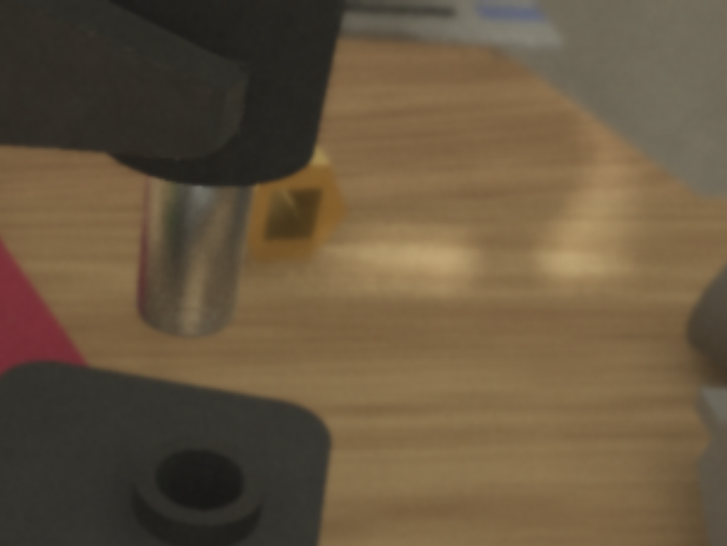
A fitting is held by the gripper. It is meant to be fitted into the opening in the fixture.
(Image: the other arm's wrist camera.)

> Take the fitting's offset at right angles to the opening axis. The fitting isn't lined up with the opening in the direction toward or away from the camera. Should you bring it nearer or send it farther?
Nearer
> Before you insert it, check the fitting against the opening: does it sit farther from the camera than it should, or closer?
Farther
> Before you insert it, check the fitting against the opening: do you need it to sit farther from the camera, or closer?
Closer
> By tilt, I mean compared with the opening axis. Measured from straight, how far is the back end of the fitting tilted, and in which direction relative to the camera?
2°, away from the camera
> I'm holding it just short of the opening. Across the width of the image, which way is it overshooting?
To the left.
